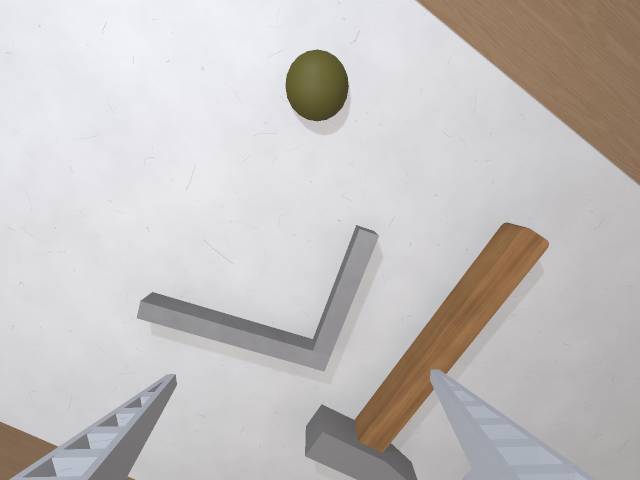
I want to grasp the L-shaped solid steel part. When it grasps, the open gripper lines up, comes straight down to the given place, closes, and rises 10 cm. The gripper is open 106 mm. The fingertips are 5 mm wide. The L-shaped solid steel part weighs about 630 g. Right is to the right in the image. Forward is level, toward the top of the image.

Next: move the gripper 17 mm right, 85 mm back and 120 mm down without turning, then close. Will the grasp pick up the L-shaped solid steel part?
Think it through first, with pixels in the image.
Open fingertips: [269, 364] and [386, 361]
Their height above the table: 10 mm
Way in: clear.
The fingers overlap it by 7 mm from their tips.
They only catch its edge, so the first finger pushes it aside.
Answer: No

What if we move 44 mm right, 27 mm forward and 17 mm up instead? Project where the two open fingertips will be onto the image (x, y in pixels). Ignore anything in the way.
[273, 346] and [583, 341]

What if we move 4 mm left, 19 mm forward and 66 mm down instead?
[215, 277] and [384, 275]

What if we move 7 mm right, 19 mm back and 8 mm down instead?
[204, 401] and [433, 397]

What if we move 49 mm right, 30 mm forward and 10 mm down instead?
[295, 302] and [540, 298]
